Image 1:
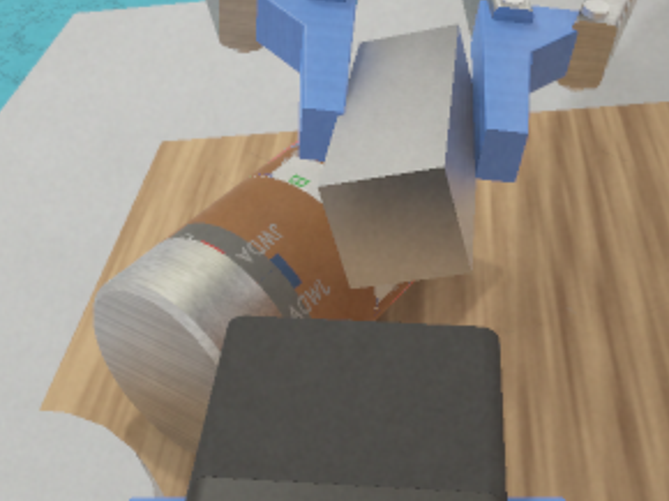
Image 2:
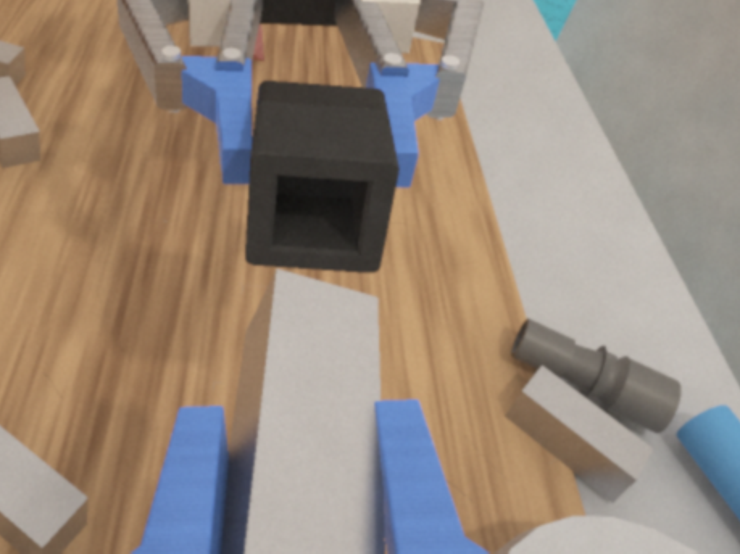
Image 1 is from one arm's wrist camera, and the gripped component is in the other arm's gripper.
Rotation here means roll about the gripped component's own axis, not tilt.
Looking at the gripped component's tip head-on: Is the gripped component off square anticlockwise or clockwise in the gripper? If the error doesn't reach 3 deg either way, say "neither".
Anticlockwise

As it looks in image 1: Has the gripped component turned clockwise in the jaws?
No

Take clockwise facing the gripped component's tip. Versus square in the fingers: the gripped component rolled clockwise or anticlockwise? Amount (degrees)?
Anticlockwise, 21 deg

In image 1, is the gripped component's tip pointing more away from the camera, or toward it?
Toward

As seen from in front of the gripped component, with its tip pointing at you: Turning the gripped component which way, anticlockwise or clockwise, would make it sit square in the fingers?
Clockwise
